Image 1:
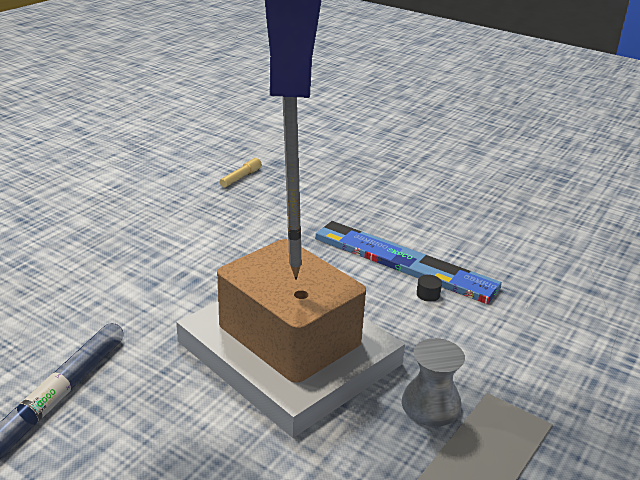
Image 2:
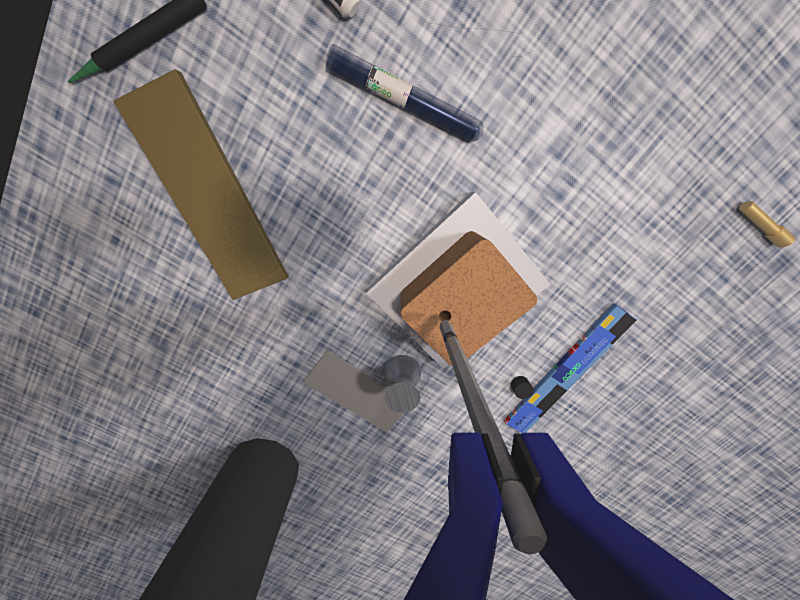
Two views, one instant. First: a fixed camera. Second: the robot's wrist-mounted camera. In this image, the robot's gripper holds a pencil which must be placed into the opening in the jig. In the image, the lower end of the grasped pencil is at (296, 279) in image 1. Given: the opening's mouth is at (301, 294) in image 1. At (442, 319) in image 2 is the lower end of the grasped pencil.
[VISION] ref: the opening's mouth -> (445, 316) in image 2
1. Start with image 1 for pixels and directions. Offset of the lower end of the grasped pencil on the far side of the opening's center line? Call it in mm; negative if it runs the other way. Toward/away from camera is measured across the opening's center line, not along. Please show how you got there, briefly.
Image 1: leading end at (296, 279), opening at (301, 294)
Image 2: leading end at (442, 319), opening at (445, 316)
Let g be the gap along the axis, d the offset away from image 1's camera, and s the offset to the right in image 1
s ≈ -3.2 mm
In image 1 it looks 8.1 mm out along the axis: 0.8 g + 0.59 d = 8.1
In image 2 it looks -1.9 mm across the axis (right is positive): 0.93 d - 0.35 s = -1.9
Solving: g = 12.5 mm, d = -3.2 mm
Final answer: -3.2
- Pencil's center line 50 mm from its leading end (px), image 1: (293, 199)
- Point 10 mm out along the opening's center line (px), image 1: (301, 280)
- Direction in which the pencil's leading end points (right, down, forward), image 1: [0.01, 0.85, 0.53]
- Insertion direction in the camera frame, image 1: [-0.04, 0.84, 0.53]
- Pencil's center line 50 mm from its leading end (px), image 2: (457, 356)
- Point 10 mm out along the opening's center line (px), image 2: (447, 322)
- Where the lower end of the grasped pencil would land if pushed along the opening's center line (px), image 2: (440, 311)
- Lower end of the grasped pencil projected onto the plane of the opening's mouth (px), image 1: (295, 297)
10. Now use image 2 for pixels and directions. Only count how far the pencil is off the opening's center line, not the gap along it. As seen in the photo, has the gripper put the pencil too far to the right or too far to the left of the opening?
It has put it too far to the left.
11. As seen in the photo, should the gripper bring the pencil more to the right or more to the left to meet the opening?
It should bring it more to the right.
